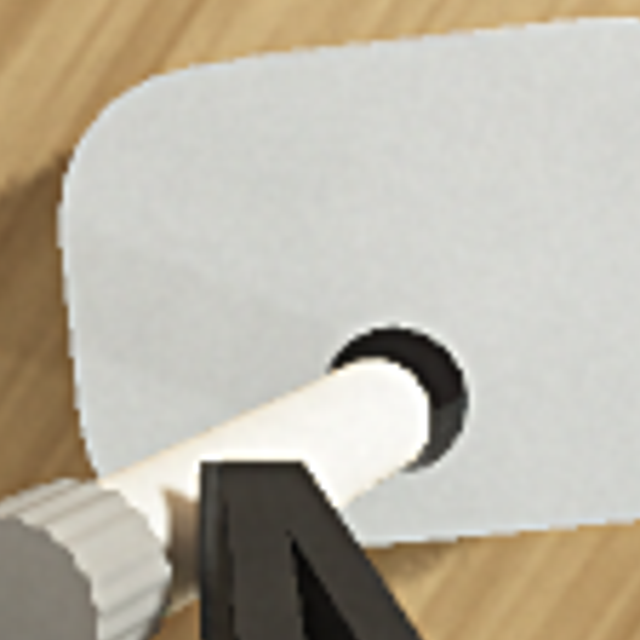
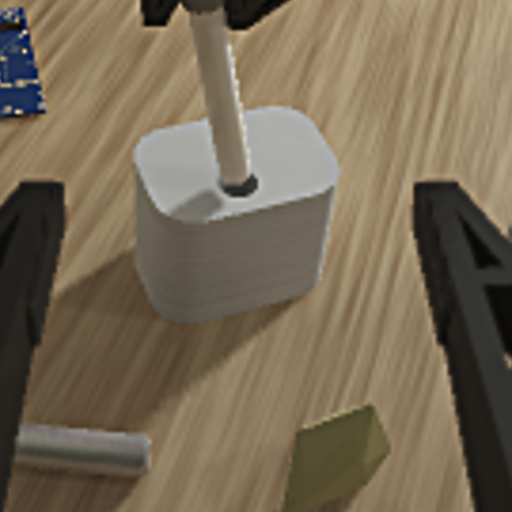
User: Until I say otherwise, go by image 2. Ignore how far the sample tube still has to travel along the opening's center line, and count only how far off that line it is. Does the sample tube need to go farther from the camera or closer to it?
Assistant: Farther from the camera, by 0.8 mm.

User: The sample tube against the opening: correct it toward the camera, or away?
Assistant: away

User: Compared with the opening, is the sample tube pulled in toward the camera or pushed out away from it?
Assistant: Pulled in

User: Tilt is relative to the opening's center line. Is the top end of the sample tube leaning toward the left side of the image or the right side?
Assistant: Left side

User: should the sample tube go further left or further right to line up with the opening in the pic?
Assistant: further right

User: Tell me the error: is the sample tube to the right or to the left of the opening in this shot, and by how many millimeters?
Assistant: To the left, 0.8 millimeters

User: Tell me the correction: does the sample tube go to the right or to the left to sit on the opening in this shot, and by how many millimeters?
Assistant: To the right, 0.8 millimeters

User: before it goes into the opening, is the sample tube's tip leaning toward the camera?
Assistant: no
